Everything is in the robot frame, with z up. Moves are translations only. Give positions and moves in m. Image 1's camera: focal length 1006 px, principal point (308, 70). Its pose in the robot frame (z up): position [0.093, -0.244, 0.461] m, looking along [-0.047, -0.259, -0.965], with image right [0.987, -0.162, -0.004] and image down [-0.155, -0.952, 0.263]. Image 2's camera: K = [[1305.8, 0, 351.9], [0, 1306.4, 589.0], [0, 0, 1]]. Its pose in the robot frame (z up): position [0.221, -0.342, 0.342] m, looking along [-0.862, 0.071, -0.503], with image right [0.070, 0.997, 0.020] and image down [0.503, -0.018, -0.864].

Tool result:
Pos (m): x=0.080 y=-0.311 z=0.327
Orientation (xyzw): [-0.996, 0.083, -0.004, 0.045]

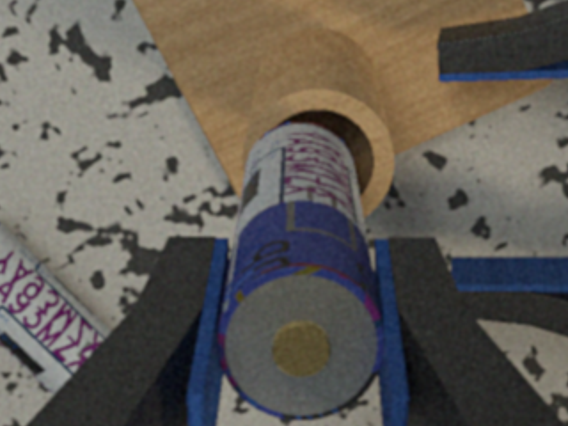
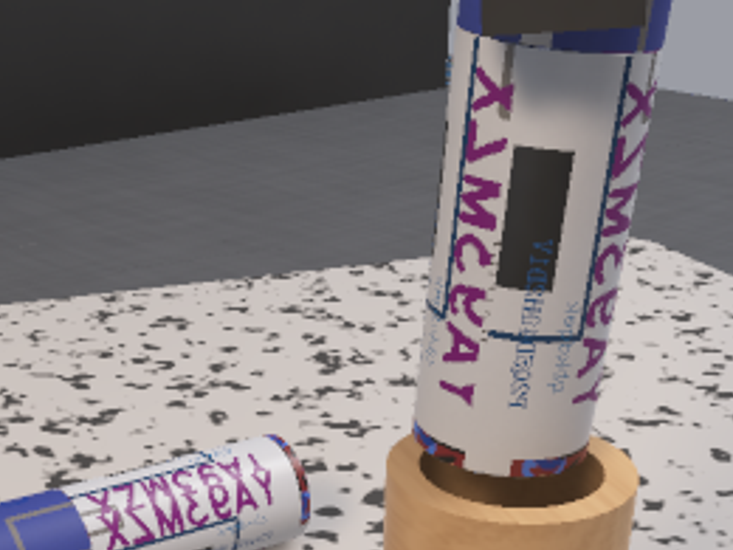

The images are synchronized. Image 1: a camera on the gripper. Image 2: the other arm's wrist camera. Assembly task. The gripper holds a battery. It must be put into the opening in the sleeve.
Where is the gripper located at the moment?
x=0.080 y=-0.311 z=0.327

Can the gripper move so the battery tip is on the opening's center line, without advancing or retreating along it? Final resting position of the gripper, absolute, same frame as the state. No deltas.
x=0.084 y=-0.310 z=0.327
